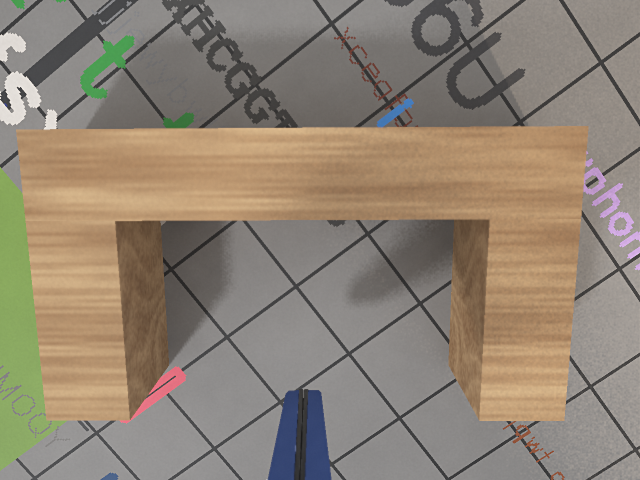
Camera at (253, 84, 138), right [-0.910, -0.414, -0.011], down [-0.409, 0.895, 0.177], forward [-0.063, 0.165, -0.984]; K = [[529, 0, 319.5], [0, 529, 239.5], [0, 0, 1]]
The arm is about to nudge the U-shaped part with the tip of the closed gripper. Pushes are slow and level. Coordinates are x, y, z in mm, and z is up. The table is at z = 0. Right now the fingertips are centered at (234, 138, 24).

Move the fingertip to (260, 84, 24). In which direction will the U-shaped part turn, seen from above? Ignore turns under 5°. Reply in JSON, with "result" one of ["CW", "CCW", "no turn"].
{"result": "no turn"}

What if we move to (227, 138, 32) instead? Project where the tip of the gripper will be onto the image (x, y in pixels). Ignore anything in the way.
(331, 426)

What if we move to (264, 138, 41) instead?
(157, 376)
